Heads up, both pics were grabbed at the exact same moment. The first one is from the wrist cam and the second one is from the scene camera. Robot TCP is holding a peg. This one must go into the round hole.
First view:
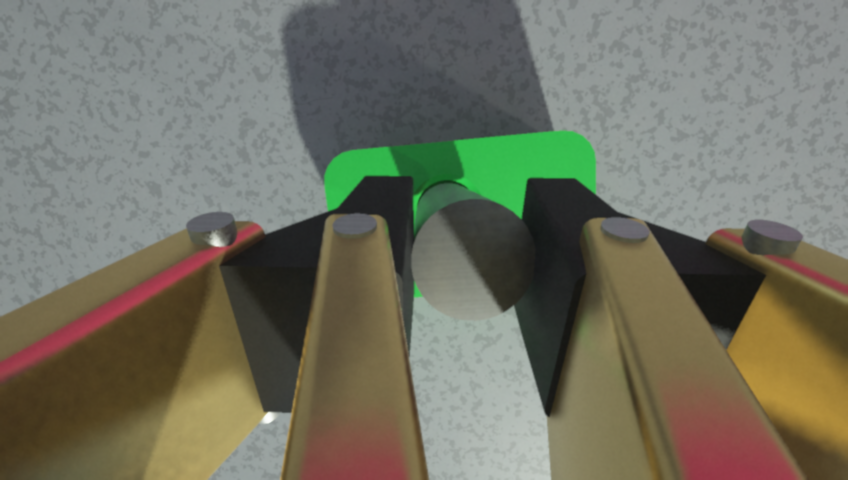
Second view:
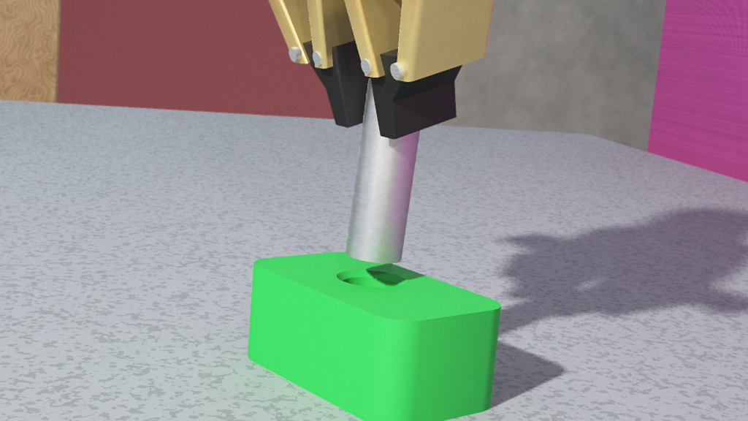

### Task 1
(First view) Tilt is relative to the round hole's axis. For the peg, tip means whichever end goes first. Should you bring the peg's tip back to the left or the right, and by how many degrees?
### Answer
The right, 2°

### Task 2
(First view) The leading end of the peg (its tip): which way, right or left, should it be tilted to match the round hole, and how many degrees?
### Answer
Right, 2°

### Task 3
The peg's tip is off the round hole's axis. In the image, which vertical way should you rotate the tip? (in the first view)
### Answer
Up

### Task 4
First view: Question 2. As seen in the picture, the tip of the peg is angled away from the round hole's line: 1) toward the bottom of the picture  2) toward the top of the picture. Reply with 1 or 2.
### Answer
1

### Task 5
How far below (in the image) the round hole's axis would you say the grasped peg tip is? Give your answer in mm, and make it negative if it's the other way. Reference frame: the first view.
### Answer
0.0
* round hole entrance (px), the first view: (447, 211)
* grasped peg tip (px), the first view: (448, 215)
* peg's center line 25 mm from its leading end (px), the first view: (455, 229)
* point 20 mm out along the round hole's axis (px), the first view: (450, 224)
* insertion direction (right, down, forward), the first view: [0.02, -0.22, 0.97]
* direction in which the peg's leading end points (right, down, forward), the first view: [-0.01, -0.18, 0.98]
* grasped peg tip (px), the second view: (373, 256)
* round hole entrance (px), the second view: (371, 278)
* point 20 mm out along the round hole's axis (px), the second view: (376, 215)
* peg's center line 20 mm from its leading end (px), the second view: (382, 193)
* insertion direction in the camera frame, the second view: [-0.08, 0.98, 0.17]
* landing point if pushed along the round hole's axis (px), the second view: (371, 278)
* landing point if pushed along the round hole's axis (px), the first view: (447, 211)

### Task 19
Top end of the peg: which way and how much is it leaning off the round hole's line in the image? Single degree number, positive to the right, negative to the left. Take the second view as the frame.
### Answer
3°

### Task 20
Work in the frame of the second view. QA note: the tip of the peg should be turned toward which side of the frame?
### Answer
Right

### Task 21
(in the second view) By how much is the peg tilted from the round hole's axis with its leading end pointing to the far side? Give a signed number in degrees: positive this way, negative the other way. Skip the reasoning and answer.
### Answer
0
